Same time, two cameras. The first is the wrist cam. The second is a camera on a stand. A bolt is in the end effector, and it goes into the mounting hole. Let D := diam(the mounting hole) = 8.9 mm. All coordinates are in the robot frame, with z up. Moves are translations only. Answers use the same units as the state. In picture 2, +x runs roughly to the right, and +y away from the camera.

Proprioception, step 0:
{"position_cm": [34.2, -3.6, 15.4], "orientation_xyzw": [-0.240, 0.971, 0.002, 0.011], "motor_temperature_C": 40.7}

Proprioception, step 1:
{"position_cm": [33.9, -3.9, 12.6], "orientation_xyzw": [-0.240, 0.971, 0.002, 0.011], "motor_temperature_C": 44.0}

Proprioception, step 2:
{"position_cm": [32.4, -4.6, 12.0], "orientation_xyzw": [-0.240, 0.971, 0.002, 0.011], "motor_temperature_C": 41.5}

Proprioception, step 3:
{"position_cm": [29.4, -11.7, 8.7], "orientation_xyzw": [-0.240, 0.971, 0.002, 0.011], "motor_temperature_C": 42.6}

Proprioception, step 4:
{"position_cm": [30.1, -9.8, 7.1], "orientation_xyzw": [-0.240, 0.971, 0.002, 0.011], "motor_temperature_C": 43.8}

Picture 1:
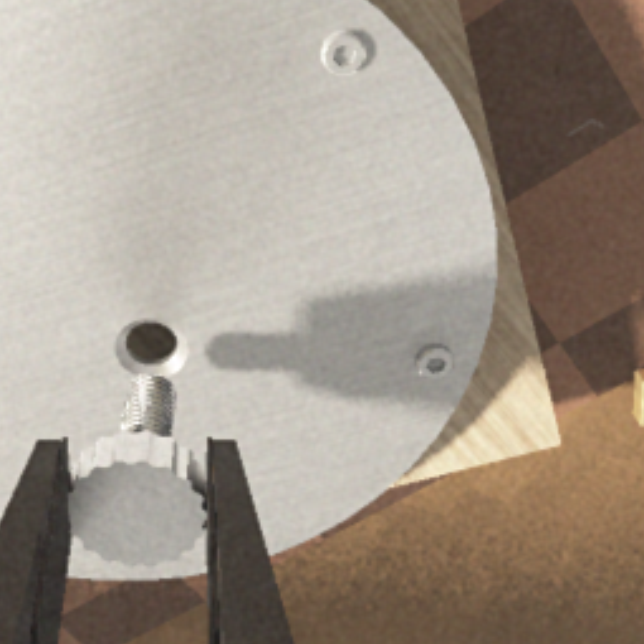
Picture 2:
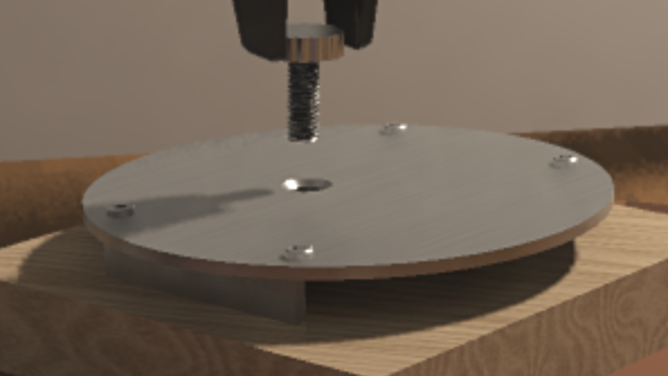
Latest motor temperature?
43.8 C
